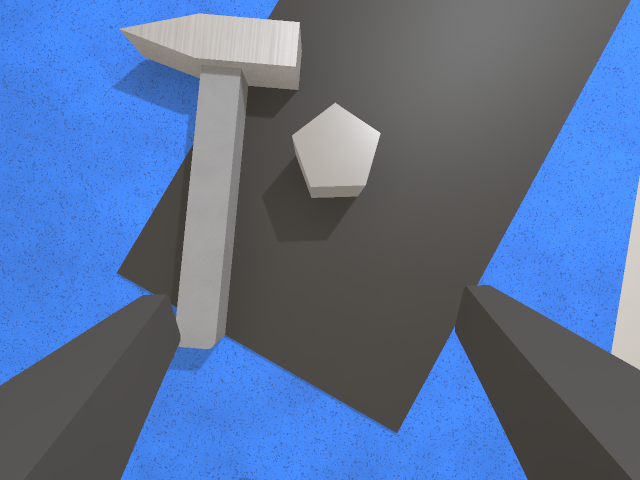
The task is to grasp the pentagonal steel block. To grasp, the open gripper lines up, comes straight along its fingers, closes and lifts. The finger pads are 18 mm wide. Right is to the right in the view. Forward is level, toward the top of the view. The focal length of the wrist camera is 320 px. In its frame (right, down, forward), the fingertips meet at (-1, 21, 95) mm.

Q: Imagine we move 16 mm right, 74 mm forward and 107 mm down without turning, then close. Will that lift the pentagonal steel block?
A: No.

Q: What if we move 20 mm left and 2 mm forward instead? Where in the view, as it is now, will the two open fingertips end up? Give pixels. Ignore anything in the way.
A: (106, 309) and (391, 301)

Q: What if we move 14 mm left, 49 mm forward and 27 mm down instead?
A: (170, 174) and (389, 169)

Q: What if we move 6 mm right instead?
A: (196, 316) and (480, 308)

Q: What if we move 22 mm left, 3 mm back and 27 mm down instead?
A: (147, 310) and (370, 304)
